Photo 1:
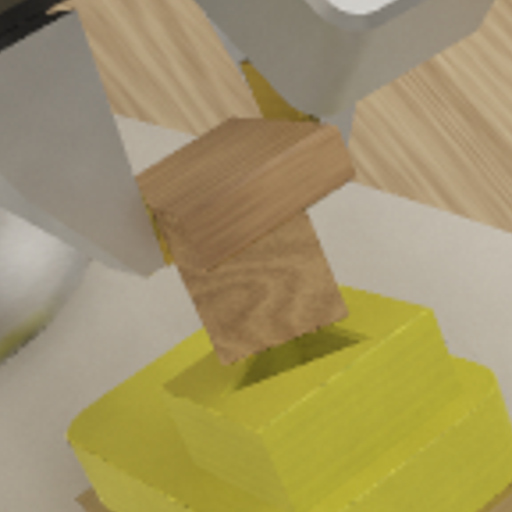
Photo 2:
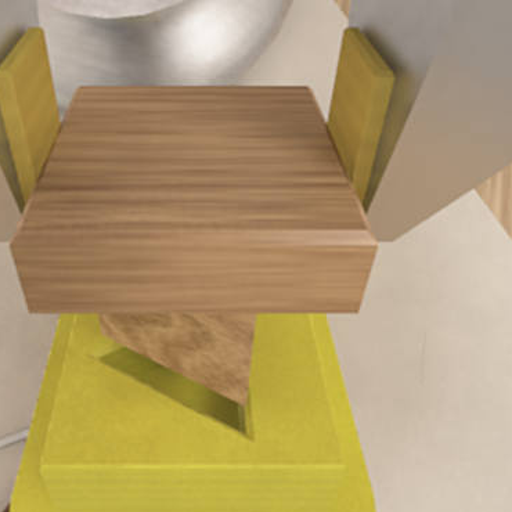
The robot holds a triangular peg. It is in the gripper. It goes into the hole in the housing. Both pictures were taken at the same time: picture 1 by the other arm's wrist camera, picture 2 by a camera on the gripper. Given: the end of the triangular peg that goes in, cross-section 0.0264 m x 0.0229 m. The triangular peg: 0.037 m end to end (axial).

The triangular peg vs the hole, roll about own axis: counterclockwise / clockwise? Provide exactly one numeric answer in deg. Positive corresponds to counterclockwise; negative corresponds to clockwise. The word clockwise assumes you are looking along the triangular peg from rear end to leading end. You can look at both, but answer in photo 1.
0
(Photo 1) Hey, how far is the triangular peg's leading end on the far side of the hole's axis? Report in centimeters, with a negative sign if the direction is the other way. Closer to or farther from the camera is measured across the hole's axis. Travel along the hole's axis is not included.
0.00
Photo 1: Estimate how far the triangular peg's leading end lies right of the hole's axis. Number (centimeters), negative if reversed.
+0.02
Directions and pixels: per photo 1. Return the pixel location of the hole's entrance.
(290, 347)
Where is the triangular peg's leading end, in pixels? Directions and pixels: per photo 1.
(283, 327)
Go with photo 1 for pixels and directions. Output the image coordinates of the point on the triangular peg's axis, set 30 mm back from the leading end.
(224, 193)
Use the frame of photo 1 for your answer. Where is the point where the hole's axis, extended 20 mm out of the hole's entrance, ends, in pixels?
(252, 260)
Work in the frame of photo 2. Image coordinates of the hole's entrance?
(192, 354)
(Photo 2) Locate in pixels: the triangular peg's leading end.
(193, 336)
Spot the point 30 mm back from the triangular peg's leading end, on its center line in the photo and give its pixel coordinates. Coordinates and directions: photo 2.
(193, 189)
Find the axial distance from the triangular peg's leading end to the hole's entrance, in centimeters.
0.47 cm
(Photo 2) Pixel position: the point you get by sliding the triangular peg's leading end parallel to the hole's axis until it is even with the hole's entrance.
(193, 354)
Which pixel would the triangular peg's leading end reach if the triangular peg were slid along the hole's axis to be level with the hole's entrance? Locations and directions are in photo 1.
(291, 347)
